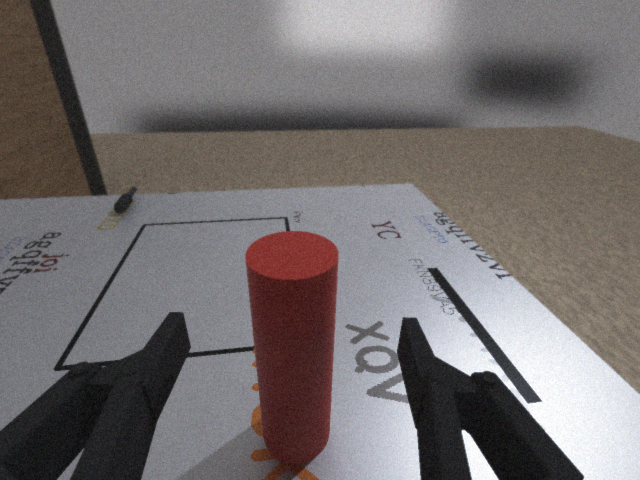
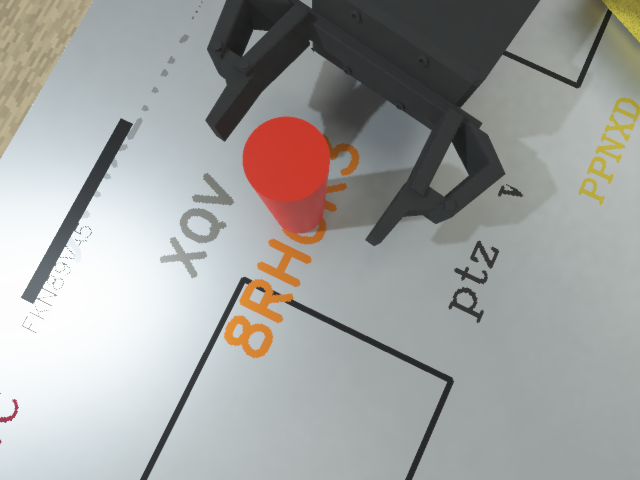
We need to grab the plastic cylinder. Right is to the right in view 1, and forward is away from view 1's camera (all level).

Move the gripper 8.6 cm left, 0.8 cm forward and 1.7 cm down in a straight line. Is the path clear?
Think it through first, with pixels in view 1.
Path of the gripper's tip: (293, 333) to (96, 345)
Height above the table: 6.1 cm to 4.4 cm
After 2.7 cm, a finger hits the plastic cylinder at (333, 325).
Answer: No
